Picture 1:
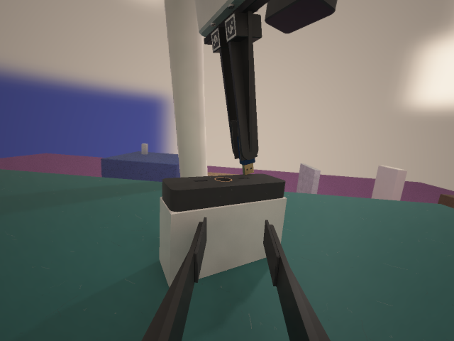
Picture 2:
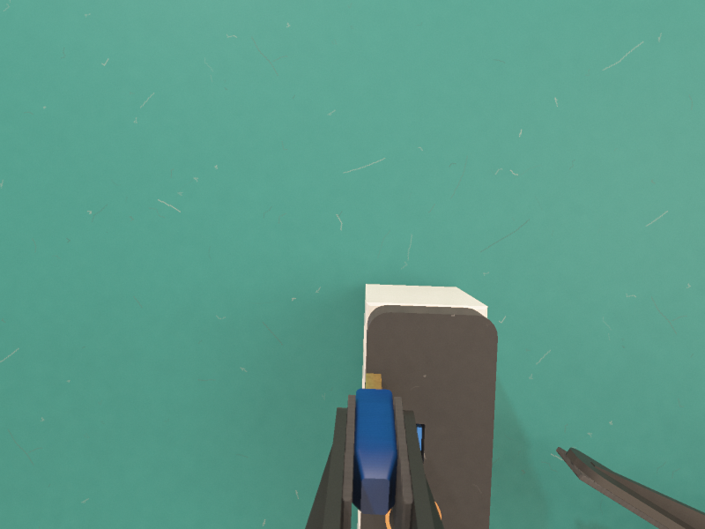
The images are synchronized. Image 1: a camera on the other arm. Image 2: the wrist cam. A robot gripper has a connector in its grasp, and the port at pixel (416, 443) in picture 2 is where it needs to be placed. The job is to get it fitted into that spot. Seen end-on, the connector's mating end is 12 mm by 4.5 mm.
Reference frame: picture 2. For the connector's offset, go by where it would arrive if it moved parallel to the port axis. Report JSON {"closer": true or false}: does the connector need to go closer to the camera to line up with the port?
{"closer": false}

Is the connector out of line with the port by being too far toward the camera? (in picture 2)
Yes

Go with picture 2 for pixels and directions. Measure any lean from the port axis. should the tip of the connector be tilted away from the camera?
yes

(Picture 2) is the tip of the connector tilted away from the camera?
no

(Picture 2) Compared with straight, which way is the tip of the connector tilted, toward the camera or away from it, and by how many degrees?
Toward the camera, 12.4°

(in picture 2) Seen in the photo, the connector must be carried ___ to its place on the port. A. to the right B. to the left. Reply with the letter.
A

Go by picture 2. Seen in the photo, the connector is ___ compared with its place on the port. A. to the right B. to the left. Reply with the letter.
B

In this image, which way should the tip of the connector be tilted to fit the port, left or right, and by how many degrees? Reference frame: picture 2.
Left, 2.3 degrees

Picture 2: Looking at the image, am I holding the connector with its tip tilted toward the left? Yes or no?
No

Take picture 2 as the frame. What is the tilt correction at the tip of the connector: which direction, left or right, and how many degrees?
Left, 2.3°
